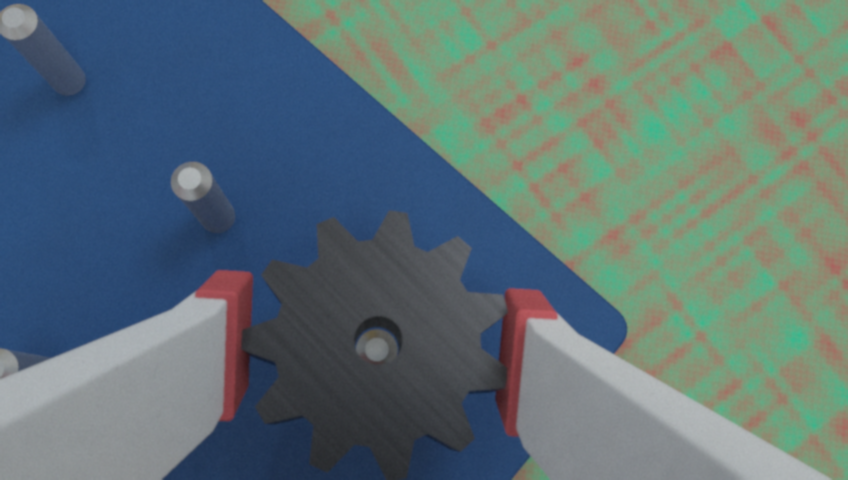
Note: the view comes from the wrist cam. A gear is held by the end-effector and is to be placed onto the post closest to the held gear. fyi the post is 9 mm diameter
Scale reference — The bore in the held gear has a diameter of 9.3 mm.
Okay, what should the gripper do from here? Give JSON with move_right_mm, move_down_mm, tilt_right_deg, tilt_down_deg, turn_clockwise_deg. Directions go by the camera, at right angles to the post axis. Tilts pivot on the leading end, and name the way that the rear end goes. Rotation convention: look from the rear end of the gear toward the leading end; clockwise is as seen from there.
{"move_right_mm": 0.1, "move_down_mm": 0.0, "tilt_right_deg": 0, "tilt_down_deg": 1, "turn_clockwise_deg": 0}

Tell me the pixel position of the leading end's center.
[376, 349]

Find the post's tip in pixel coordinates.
[376, 349]

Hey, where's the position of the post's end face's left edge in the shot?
[365, 349]

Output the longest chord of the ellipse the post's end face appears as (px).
23

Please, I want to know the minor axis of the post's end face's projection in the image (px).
23

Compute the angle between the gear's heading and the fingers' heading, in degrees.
24

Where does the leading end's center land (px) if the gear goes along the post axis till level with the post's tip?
[376, 349]

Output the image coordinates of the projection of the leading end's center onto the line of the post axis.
[376, 349]
